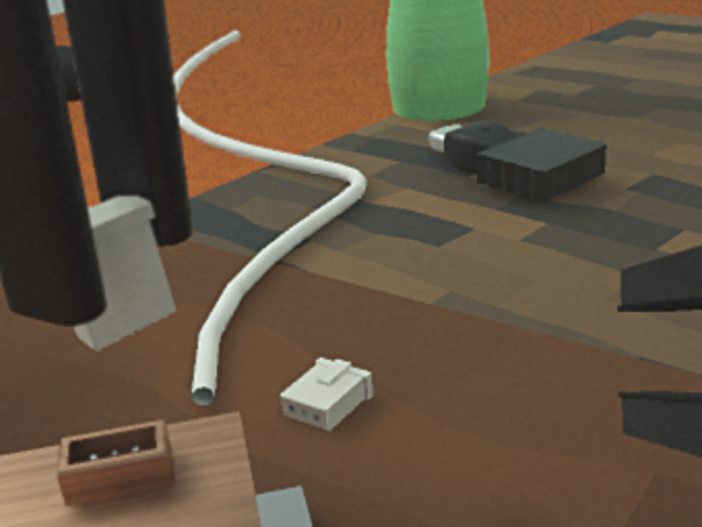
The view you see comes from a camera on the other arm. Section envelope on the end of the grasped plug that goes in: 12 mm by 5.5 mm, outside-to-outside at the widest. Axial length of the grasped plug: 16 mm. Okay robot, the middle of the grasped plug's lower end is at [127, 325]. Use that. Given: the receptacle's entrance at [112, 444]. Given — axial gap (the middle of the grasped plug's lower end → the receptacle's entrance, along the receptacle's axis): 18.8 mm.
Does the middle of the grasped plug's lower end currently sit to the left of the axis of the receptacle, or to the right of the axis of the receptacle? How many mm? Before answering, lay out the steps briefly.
Leading end at [127, 325], receptacle at [112, 444]
Gap along the axis ≈ 18.8 mm
Pushed straight in, it lands at [154, 440]
Its miss has a component of 42.0 px right
Scale that way ≈ 7.24 px/mm
Offset = 42.0 / 7.24 = 5.8 mm
Answer: right, 5.8 mm
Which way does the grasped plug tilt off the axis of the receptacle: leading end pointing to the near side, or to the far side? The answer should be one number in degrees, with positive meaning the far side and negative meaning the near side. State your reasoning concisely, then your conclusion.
Leading end at [127, 325]
10 mm back along its center line: [105, 258]
If it were straight, that would be at [111, 256]
The difference has a component of 0.0 px to the near side
At about 3.16 px/mm, that's 0.0 / 3.16 = 0.0 mm
Its top leans asin(0.0 / 10) = 0° that way
Answer: 0
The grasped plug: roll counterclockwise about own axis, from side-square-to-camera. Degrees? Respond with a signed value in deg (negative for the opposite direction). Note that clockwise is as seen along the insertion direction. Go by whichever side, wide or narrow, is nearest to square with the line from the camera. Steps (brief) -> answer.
Across its leading end, its midline runs from [86, 345] to [166, 306]
Square to the camera, that would run from [83, 339] to [171, 311]
So it's rolled about 19° counterclockwise
Answer: 19
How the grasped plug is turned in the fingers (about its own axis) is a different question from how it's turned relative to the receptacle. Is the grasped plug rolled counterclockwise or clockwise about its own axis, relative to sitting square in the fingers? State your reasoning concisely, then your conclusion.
Across its leading end, its midline runs from [86, 345] to [166, 306]
Square in the fingers, that would run from [100, 350] to [152, 302]
So it's rolled about 28° clockwise
Answer: clockwise
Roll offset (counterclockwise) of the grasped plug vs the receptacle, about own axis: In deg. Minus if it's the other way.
27
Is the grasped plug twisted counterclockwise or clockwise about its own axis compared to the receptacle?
counterclockwise
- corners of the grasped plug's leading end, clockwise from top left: [78, 338], [157, 300], [176, 312], [96, 352]
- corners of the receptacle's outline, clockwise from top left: [69, 441], [155, 425], [156, 448], [66, 465]
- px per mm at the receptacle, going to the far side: 4.0
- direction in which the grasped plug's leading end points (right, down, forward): [0.17, 0.84, 0.52]
